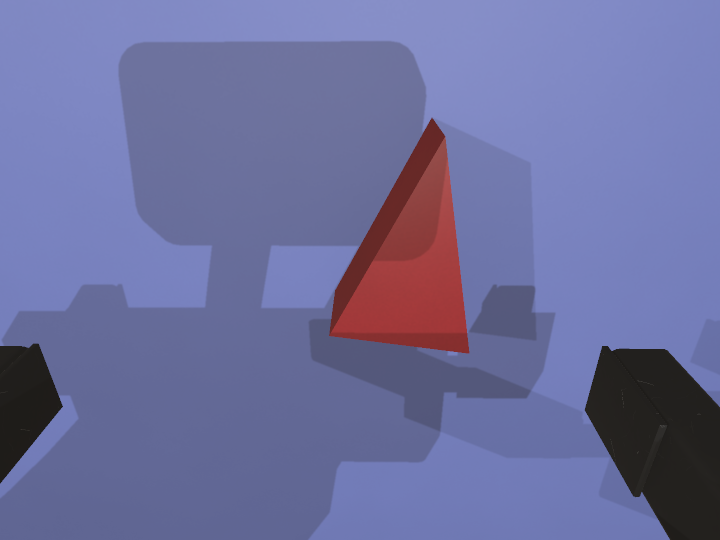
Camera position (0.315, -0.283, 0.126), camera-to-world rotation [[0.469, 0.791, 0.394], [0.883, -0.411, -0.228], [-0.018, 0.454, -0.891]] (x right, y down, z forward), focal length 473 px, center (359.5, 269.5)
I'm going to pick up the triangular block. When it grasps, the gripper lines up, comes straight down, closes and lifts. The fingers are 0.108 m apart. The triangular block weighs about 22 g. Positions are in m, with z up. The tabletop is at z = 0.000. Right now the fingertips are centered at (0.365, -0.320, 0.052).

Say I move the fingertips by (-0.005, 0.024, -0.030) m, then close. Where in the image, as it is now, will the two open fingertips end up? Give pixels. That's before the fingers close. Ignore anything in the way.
(183, 246) and (634, 246)

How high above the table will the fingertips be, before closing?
0.023 m

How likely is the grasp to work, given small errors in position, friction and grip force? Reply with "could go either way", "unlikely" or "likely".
could go either way

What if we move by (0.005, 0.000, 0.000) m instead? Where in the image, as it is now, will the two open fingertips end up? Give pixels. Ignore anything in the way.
(70, 393) and (599, 396)

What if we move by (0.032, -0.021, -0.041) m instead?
(154, 385) and (499, 387)

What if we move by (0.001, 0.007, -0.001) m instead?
(83, 364) and (625, 366)
